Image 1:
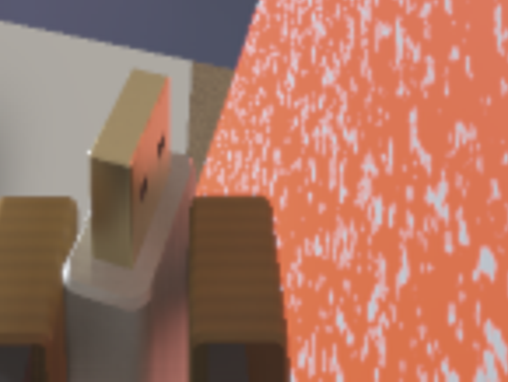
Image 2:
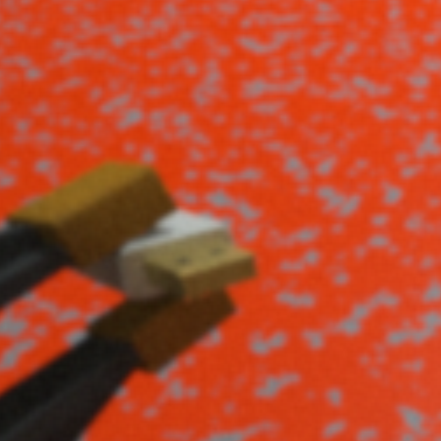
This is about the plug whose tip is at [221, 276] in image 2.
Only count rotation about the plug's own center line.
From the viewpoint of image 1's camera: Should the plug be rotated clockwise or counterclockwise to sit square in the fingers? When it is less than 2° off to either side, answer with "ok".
Counterclockwise
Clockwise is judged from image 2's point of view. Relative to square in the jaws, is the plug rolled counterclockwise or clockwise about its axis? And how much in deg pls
Clockwise, 17°
